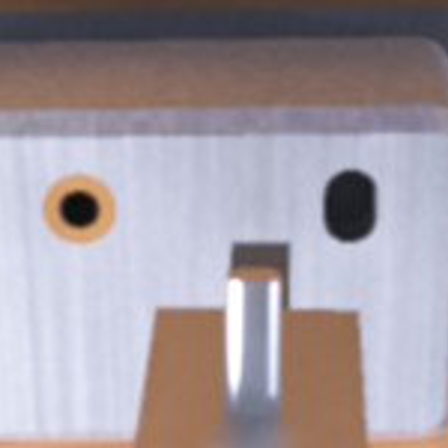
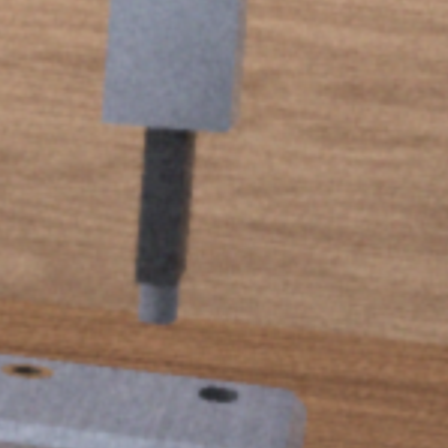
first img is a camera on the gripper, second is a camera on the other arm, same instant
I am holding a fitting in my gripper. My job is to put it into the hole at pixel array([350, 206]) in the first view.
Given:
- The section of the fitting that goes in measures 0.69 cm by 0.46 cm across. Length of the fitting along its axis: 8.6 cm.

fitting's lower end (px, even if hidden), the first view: [260, 293]
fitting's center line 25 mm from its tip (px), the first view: [255, 411]
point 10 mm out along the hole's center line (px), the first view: [357, 248]
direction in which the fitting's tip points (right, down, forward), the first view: [0.06, -0.41, 0.91]
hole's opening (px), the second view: [218, 394]
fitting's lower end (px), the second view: [157, 319]
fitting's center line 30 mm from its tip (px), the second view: [175, 73]
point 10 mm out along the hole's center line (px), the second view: [226, 317]
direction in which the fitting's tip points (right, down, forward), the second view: [-0.06, 0.97, 0.23]
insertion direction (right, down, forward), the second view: [-0.08, 0.96, 0.28]
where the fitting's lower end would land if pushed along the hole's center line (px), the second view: [149, 395]
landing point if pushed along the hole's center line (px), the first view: [259, 250]
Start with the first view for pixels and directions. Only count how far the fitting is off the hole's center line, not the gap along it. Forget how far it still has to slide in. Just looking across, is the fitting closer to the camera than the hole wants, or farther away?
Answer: farther away
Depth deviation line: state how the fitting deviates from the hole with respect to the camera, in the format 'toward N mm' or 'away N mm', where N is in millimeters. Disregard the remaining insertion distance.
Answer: away 3 mm
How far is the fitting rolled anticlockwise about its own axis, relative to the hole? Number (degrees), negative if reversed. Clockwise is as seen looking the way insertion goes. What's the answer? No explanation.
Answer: -1
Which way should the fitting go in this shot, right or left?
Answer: It should go right.
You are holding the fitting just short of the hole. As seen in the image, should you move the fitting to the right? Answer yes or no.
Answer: Yes
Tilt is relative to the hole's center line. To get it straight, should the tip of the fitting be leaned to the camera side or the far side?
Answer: Lean it 3° to the camera side.
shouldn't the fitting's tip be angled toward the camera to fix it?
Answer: yes
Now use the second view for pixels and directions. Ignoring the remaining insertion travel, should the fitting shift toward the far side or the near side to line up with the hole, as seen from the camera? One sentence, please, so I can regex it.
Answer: It should shift toward the far side.
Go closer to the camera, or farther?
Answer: Farther.
